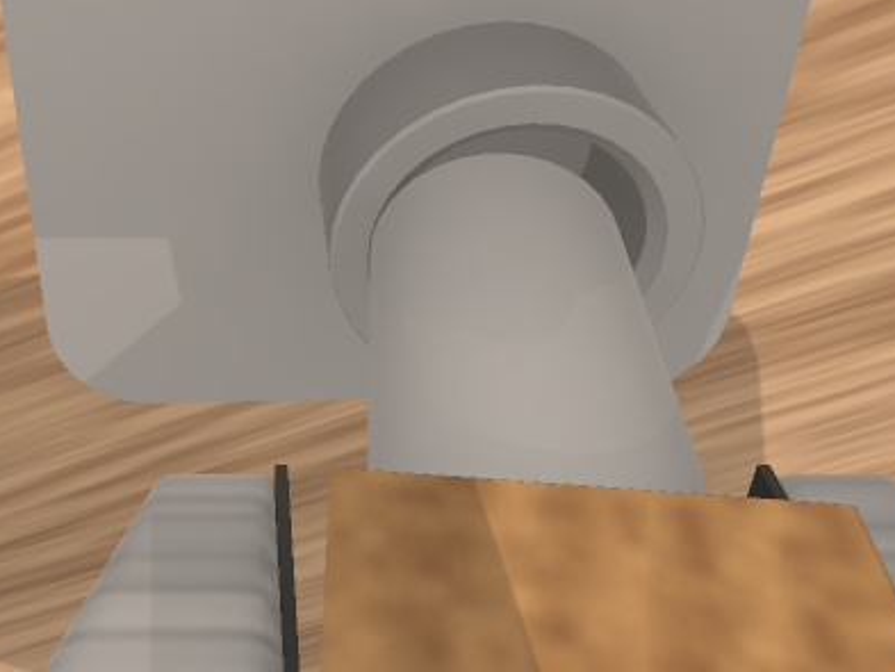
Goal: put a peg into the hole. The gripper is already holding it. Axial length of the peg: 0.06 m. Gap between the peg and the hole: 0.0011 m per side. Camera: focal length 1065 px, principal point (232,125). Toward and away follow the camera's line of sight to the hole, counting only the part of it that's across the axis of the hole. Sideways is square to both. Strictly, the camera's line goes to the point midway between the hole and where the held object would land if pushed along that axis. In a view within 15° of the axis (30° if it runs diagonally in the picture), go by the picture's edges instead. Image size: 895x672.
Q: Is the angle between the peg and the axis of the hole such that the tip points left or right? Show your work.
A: Tip at (493,258)
30 mm back along its center line: (539,549)
If it were straight, that would be at (598,554)
The difference has a component of 53.5 px left
At about 16.64 px/mm, that's 53.5 / 16.64 = 3.2 mm
Its tail end leans asin(3.2 / 30) = 6° that way, so its tip points right
=> Right
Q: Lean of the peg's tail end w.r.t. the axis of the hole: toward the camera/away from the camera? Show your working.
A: If it were straight, the peg would be seen about 39° from end-on
It's seen about 36° from end-on
Its tail end leans 39 - 36 = 3° toward the camera, so its tip points away from the camera
=> Toward
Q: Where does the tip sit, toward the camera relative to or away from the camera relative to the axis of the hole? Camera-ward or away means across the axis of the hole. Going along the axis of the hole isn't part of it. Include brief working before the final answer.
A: Tip at (493,258), hole at (516,253)
Gap along the axis ≈ 1.4 mm
Pushed straight in, it lands at (489,249)
Its miss has a component of 12.0 px toward the camera
Scale that way ≈ 9.19 px/mm
Offset = 12.0 / 9.19 = 1.3 mm
=> Toward
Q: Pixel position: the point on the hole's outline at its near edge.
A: (477,147)
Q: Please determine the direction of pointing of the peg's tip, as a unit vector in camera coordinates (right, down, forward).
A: [0.12, -0.48, 0.87]
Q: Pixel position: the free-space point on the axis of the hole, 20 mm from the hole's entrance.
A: (582,422)
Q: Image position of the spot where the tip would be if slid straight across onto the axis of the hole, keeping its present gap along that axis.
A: (520,263)
